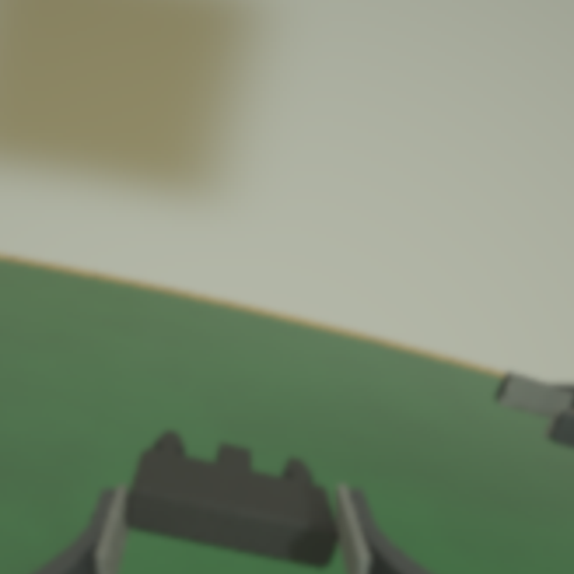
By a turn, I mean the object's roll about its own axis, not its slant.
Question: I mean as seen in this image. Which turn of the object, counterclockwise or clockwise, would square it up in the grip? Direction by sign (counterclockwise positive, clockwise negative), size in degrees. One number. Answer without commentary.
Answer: 13.2
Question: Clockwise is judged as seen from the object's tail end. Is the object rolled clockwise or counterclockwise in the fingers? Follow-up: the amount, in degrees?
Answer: 13.2 degrees clockwise
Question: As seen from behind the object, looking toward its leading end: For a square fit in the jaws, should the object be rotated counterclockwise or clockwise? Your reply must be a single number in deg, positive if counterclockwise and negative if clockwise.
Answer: 13.2
